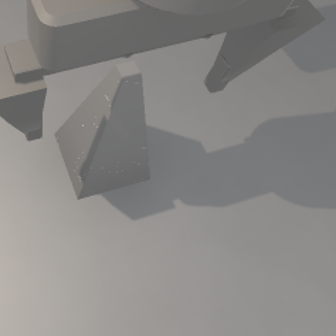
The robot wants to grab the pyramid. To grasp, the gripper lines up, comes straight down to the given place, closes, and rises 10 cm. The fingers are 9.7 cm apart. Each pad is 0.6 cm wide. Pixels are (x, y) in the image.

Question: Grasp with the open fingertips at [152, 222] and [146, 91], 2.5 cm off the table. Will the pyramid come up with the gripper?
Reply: No.
